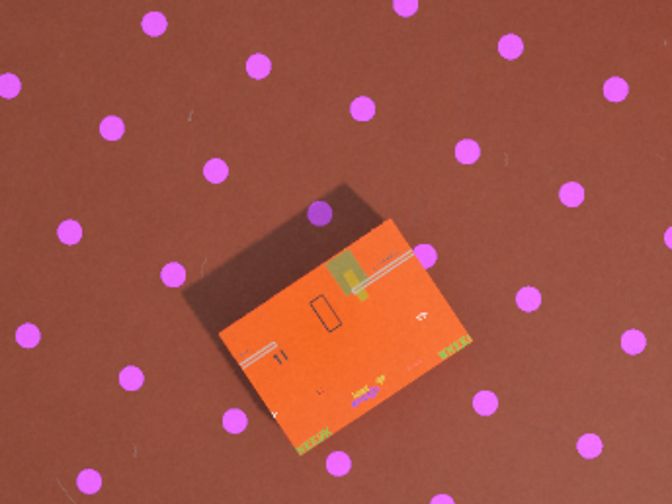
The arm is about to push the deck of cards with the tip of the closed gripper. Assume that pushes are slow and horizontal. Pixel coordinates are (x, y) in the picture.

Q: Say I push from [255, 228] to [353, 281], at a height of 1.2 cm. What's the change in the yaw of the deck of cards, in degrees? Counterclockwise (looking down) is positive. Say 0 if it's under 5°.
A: -22
